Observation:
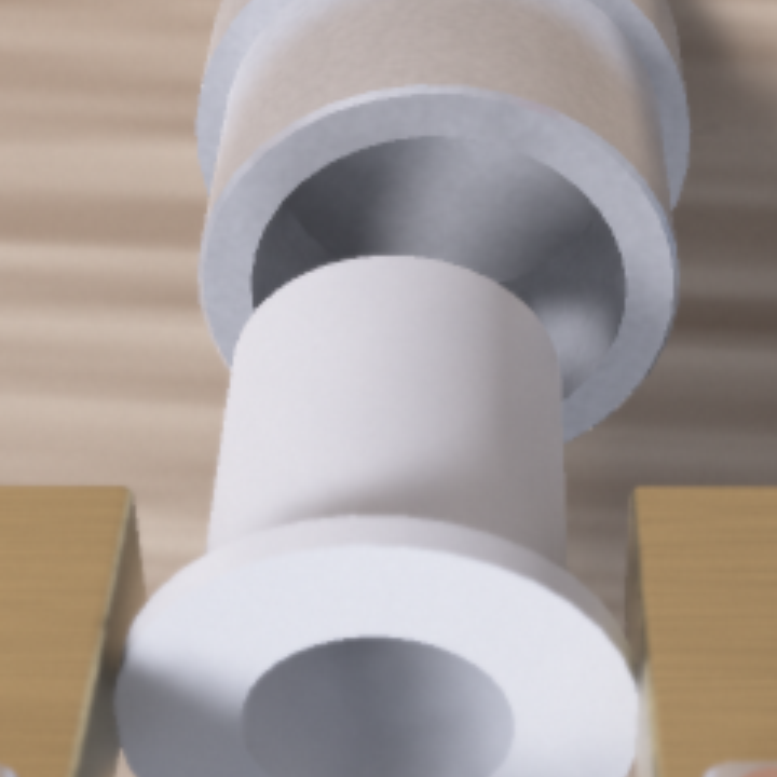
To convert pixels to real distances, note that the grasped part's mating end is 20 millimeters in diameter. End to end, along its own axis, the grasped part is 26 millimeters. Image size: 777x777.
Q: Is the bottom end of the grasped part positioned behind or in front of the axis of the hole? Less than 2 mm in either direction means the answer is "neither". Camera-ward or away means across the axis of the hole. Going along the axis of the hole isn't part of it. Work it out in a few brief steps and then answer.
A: Leading end at [396, 382], hole at [438, 294]
Gap along the axis ≈ 10.2 mm
Pushed straight in, it lands at [402, 282]
Its miss has a component of 9.7 px toward the viewer
Scale that way ≈ 12.33 px/mm
Offset = 9.7 / 12.33 = 0.8 mm
So: neither
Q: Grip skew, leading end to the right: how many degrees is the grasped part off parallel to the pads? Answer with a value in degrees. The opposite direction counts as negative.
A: 0
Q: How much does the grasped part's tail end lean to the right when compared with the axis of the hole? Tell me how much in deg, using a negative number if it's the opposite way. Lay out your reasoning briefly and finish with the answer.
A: Leading end at [396, 382]
20 mm back along its center line: [382, 634]
If it were straight, that would be at [383, 620]
The difference has a component of 0.1 px to the left
At about 18.7 px/mm, that's 0.1 / 18.7 = 0.0 mm
Its tail end leans asin(0.0 / 20) = 0° that way
So: 0
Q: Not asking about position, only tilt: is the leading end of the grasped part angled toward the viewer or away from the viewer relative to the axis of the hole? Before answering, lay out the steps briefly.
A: If it were straight, the grasped part would be seen about 39° from end-on
It's seen about 43° from end-on
Its tail end leans 43 - 39 = 4° away from the viewer, so its leading end points toward the viewer
So: Toward
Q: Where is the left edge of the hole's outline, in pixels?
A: [251, 286]
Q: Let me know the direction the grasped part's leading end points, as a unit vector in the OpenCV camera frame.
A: [0.00, -0.62, 0.78]
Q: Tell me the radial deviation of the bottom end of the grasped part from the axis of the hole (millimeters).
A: 2.6
